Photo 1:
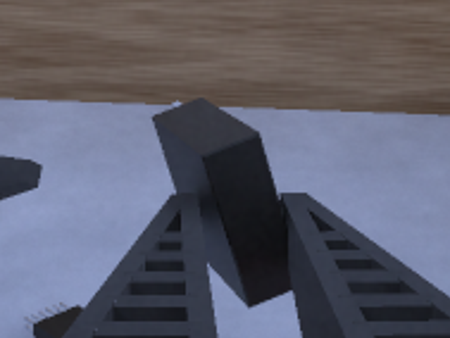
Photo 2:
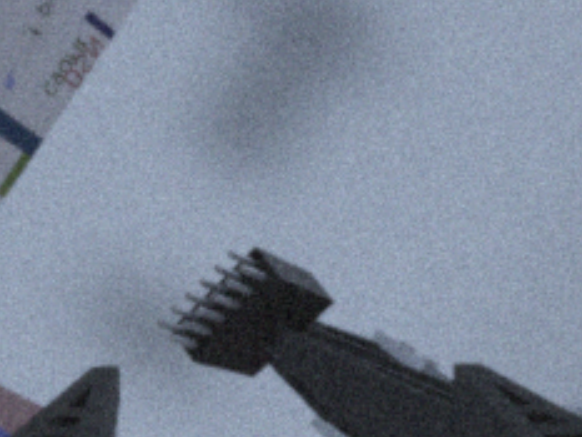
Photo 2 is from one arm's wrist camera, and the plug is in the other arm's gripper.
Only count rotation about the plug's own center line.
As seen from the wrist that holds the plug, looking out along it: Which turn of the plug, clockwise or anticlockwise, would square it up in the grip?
clockwise
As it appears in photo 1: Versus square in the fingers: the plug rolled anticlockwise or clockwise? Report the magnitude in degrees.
anticlockwise, 17°
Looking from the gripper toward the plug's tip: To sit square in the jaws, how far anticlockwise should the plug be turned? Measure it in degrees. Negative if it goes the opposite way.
-17
